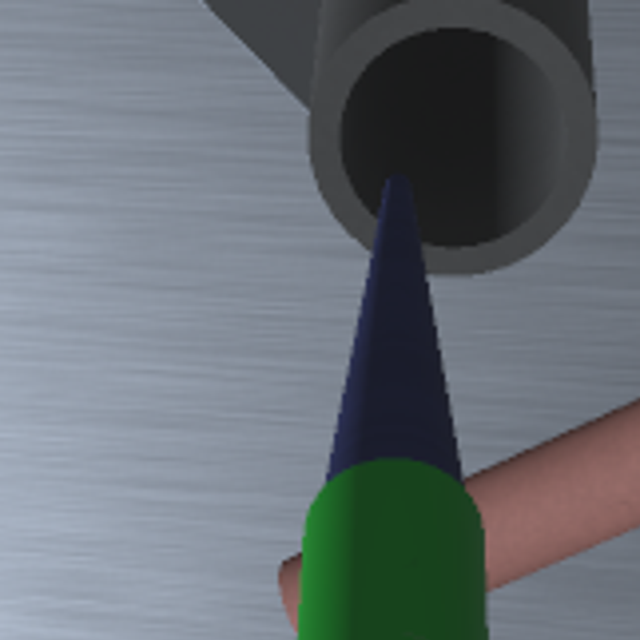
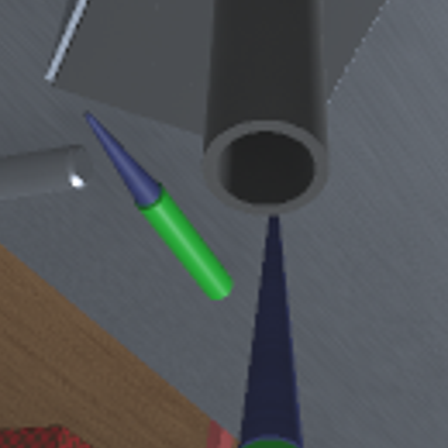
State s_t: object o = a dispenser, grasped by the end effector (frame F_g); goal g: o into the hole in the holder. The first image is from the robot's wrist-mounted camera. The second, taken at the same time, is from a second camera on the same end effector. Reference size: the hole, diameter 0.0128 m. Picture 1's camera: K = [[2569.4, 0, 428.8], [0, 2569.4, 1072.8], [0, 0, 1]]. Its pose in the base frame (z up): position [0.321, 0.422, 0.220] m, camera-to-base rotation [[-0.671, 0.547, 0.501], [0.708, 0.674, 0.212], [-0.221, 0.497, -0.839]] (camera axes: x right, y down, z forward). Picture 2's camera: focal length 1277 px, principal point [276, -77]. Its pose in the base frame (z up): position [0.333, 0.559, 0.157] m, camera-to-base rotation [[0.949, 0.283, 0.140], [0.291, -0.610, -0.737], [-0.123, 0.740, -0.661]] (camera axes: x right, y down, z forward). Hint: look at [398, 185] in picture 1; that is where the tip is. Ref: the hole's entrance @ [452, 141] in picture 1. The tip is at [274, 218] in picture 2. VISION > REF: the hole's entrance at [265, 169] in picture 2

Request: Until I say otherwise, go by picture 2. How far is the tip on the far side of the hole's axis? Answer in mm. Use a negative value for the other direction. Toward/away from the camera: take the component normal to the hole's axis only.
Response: 2.7

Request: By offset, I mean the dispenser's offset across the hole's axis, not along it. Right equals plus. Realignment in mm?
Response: -1.1 mm

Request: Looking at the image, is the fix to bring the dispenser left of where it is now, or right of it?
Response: The fix is to bring it left.

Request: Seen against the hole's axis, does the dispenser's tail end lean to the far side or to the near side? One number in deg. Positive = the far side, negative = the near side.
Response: -1

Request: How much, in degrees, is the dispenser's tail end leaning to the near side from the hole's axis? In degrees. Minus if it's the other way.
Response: 1
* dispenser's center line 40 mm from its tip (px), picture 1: [393, 596]
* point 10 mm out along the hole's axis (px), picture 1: [451, 221]
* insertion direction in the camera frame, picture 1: [0.01, -0.69, 0.72]
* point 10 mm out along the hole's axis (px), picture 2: [265, 226]
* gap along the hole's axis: 6.0 mm
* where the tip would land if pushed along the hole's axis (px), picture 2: [274, 185]
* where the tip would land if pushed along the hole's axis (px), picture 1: [400, 138]
